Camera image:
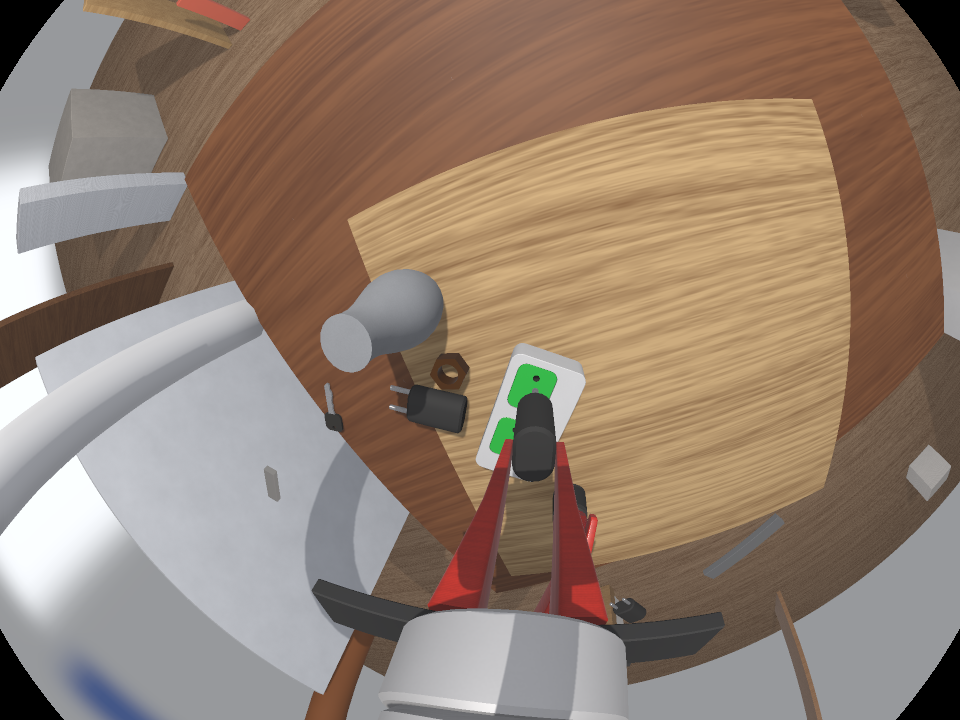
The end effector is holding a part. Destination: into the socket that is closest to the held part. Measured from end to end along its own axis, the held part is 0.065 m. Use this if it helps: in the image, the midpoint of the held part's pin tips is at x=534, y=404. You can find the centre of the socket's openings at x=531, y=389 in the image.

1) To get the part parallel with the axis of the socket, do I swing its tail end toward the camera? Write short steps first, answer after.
Tip at x=534, y=404
50 mm back along its center line: x=534, y=441
If it were straight, that would be at x=531, y=448
The difference has a component of 6.0 px toward the camera
At about 1.51 px/mm, that's 6.0 / 1.51 = 4.0 mm
Its tail end leans asin(4.0 / 50) = 5° that way, so its tip points away from the camera
So: No
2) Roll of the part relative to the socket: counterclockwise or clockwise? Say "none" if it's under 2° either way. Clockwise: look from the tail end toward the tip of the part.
Counterclockwise
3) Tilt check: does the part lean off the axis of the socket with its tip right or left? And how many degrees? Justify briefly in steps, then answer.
Tip at x=534, y=404
50 mm back along its center line: x=534, y=441
If it were straight, that would be at x=531, y=448
The difference has a component of 2.3 px right
At about 1.86 px/mm, that's 2.3 / 1.86 = 1.2 mm
Its tail end leans asin(1.2 / 50) = 1° that way, so its tip points left
So: 1° left
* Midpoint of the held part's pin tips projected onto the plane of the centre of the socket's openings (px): x=535, y=390
